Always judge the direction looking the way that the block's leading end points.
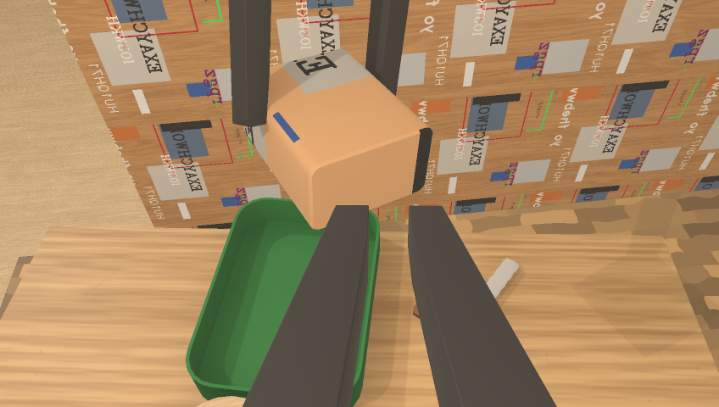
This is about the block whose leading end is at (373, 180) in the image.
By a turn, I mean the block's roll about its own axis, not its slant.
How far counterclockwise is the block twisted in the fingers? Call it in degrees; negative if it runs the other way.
-30.5
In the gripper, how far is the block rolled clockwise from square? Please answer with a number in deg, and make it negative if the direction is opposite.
30.5
